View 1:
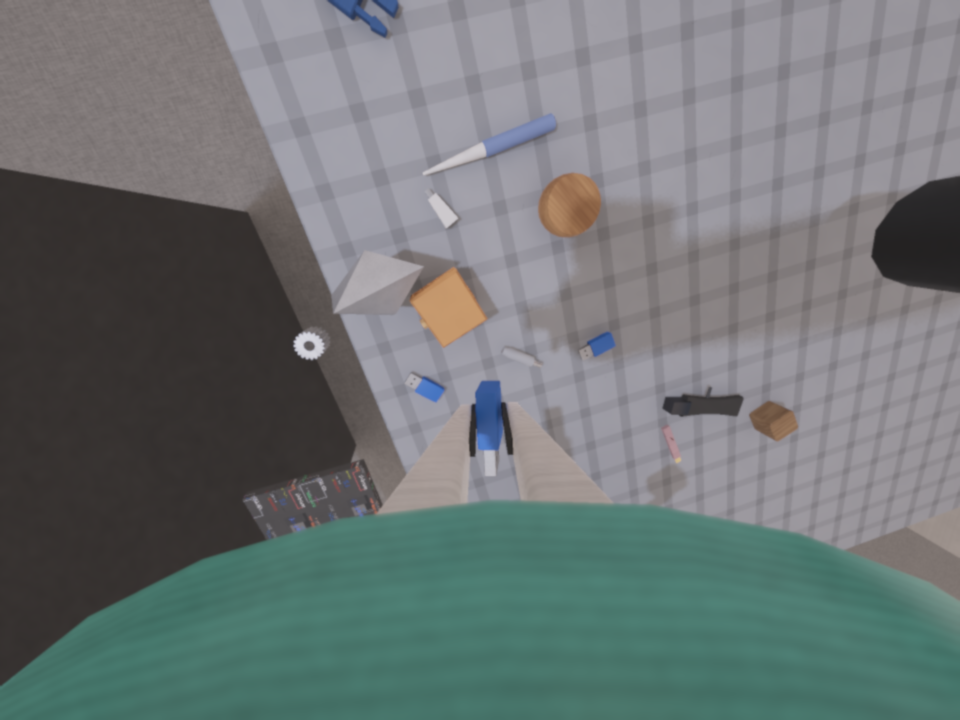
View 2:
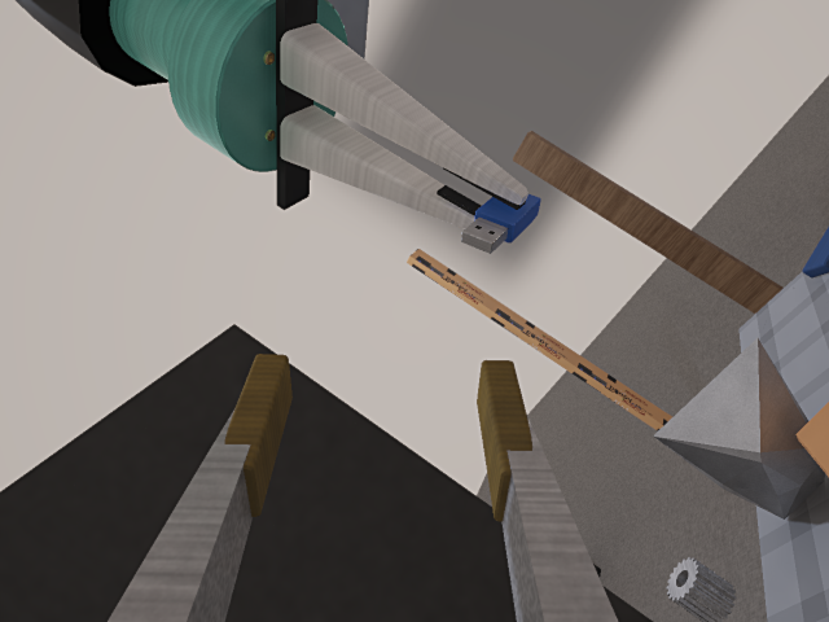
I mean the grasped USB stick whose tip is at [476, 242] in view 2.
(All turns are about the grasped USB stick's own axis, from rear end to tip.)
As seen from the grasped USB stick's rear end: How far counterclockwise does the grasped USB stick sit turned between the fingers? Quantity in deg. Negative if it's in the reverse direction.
-9

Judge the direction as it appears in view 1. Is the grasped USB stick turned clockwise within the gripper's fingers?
yes
